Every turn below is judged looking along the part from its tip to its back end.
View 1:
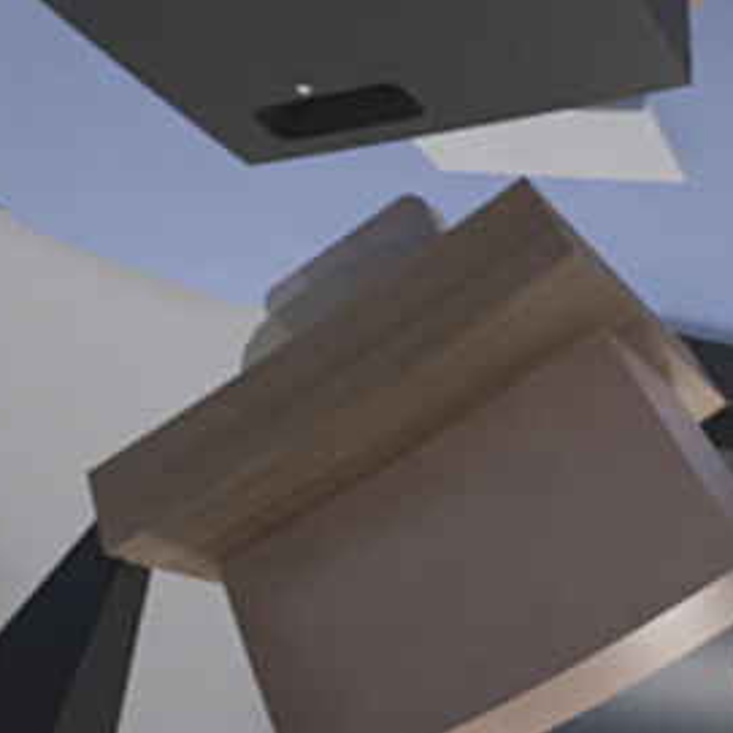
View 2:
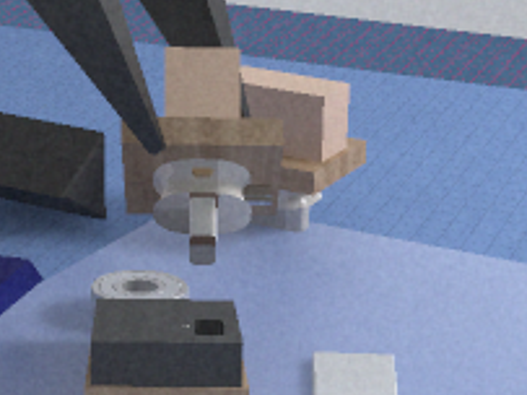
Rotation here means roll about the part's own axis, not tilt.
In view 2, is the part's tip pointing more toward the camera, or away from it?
toward
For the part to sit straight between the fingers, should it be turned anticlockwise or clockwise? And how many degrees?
anticlockwise, 30 deg
